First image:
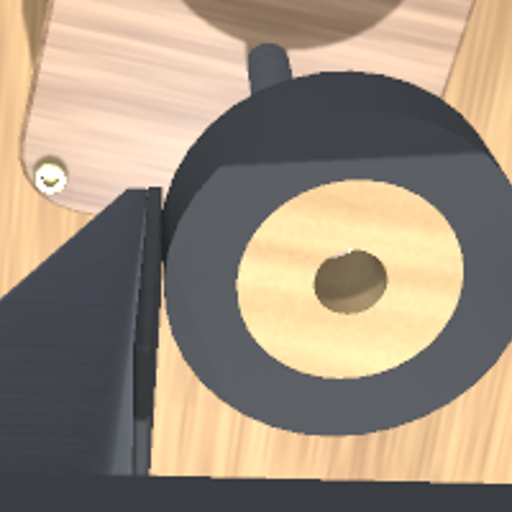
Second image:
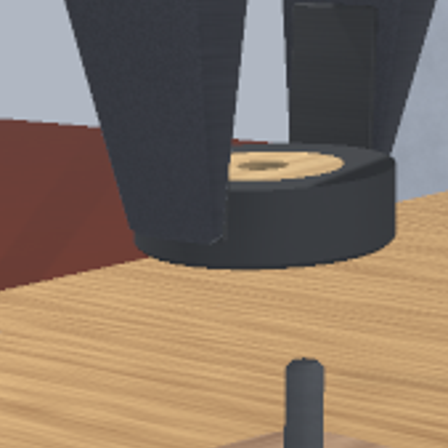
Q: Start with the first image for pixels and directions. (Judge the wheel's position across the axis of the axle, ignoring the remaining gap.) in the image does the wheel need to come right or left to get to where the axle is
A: left
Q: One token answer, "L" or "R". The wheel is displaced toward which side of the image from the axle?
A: R
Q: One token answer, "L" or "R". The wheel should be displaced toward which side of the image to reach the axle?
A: L
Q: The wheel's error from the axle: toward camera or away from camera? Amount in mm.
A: Away from camera, 5 mm.
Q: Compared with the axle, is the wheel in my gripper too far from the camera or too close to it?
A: It's too far from the camera.
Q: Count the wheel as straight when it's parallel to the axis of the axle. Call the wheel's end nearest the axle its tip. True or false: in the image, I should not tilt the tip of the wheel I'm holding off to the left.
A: True
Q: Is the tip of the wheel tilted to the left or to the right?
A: The tip is tilted to the left.
